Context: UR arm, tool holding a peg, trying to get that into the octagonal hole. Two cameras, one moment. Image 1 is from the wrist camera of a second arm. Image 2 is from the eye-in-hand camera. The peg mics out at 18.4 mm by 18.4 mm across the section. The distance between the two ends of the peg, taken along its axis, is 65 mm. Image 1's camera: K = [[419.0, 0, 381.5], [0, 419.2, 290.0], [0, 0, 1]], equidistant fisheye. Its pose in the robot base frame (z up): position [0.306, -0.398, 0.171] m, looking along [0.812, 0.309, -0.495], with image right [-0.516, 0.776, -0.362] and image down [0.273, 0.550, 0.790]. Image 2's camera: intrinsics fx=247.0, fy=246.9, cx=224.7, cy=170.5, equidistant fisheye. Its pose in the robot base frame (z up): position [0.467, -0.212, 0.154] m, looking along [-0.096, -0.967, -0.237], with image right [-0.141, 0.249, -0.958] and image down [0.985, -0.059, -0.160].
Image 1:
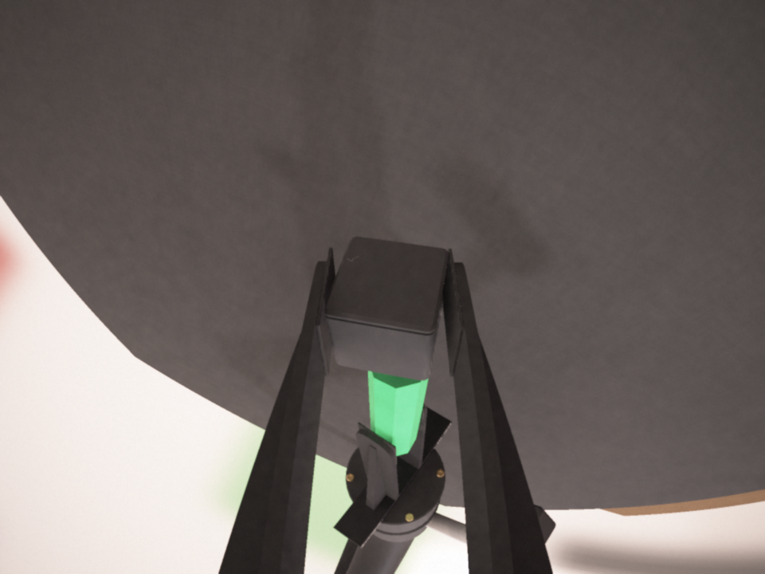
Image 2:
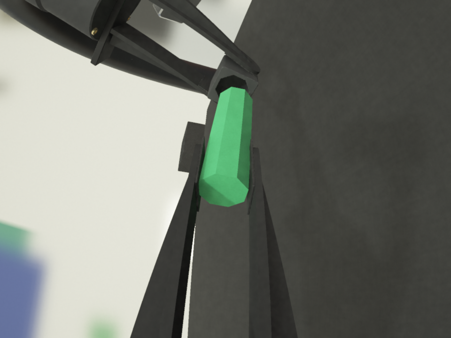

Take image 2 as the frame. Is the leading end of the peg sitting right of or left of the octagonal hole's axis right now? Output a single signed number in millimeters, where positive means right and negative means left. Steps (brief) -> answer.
Leading end at [235, 101], octagonal hole at [232, 90]
Gap along the axis ≈ 16.6 mm
Pushed straight in, it lands at [235, 88]
Its miss has a component of 3.5 px right
Scale that way ≈ 1.59 px/mm
Offset = 3.5 / 1.59 = 2.2 mm
Answer: 2.2
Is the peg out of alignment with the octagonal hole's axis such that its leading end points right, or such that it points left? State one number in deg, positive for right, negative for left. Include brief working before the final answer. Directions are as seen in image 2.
Leading end at [235, 101]
50 mm back along its center line: [226, 162]
If it were straight, that would be at [232, 162]
The difference has a component of 5.7 px left
At about 2.39 px/mm, that's 5.7 / 2.39 = 2.4 mm
Its back end leans asin(2.4 / 50) = 3° that way, so its leading end points right
Answer: 3
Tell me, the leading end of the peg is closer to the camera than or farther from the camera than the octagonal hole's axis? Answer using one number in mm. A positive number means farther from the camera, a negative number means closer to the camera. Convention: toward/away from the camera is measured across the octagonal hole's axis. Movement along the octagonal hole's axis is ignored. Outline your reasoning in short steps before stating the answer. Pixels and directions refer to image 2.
Image 2: leading end at [235, 101], octagonal hole at [232, 90]
Image 1: leading end at [399, 360], octagonal hole at [390, 334]
Let g be the gap along the axis, d the offset away from image 2's camera, and s the offset to the right in image 2
s ≈ 2.2 mm
In image 2 it looks 6.5 mm out along the axis: 0.46 g + 0.89 d - 0.01 s = 6.5
In image 1 it looks 8.2 mm out along the axis: 0.55 g - 0.5 d - 0.67 s = 8.2
Solving: g = 16.5 mm, d = -1.2 mm
Answer: -1.2
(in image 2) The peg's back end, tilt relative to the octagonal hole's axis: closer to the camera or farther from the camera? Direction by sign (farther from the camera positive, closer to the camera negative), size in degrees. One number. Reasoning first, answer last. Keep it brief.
Leading end at [235, 101]
50 mm back along its center line: [226, 162]
If it were straight, that would be at [232, 162]
The difference has a component of 1.0 px farther from the camera
At about 1.71 px/mm, that's 1.0 / 1.71 = 0.6 mm
Its back end leans asin(0.6 / 50) = 1° that way, so its leading end points closer to the camera
Answer: 1
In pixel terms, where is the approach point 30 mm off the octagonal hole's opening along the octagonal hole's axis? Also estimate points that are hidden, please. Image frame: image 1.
[392, 383]
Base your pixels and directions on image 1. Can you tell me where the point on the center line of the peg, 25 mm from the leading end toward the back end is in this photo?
[396, 396]
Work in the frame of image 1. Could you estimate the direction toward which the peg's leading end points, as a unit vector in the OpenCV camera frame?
[0.00, -0.66, -0.75]
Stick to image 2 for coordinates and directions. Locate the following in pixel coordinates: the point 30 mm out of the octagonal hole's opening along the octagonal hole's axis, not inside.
[230, 116]
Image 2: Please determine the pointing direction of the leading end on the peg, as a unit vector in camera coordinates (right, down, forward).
[0.10, -0.72, 0.68]
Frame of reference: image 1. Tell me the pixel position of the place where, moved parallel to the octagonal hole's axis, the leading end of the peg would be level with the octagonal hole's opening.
[399, 331]
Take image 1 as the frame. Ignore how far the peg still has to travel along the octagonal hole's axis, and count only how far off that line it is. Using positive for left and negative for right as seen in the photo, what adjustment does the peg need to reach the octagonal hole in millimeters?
+2.3 mm
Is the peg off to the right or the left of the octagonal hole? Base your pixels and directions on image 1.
It's off to the right.
